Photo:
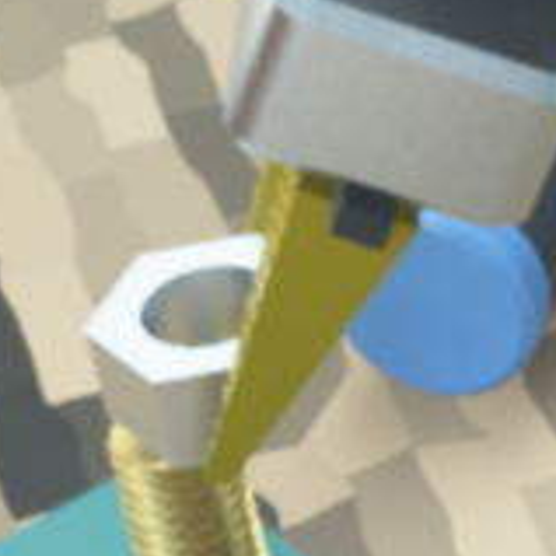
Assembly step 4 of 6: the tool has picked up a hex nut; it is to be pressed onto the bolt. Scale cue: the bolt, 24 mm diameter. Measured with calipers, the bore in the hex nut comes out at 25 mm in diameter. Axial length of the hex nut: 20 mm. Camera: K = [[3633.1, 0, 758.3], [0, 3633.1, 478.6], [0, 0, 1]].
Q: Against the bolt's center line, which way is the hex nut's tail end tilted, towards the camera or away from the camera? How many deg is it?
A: 2.1° towards
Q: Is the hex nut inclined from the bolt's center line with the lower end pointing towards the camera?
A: No
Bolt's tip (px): [170, 427]
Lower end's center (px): [229, 395]
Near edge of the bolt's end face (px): [177, 460]
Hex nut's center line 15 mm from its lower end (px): [213, 330]
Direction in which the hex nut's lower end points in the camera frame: [0.09, 0.77, 0.64]
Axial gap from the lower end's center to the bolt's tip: 6.0 mm
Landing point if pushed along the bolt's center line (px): [235, 421]
